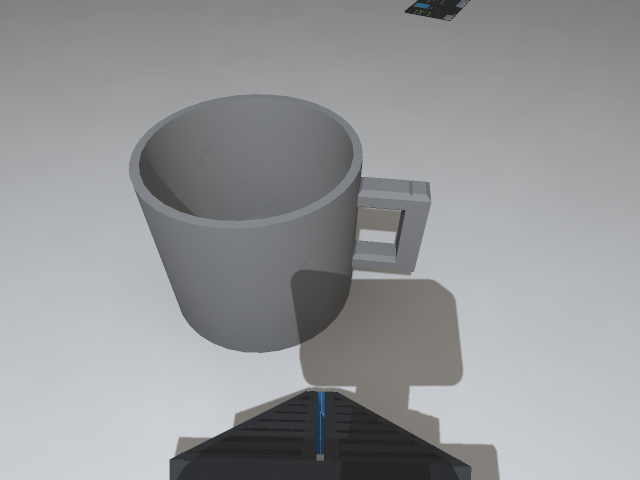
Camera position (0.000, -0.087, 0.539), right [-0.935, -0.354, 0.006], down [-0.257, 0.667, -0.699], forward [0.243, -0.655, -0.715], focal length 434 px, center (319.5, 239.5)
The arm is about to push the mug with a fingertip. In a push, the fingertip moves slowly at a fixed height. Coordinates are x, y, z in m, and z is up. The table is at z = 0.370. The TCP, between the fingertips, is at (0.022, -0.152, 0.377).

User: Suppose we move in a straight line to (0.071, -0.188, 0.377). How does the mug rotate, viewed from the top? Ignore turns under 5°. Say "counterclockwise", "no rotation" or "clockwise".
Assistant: clockwise
